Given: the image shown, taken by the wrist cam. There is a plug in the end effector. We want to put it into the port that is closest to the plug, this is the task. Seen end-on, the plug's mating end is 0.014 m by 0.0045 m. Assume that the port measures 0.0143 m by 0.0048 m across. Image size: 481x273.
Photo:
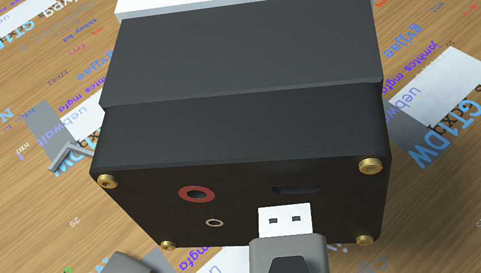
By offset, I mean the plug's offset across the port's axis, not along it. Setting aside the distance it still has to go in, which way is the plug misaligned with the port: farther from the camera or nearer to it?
Nearer

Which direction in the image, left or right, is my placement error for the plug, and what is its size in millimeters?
Left, 3.4 mm

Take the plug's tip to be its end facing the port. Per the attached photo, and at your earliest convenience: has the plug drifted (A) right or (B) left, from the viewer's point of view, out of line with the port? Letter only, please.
B

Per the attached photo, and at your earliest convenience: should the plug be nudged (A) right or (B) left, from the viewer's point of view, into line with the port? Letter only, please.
A

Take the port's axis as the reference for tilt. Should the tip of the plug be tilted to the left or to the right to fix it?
The tip should be tilted to the right.
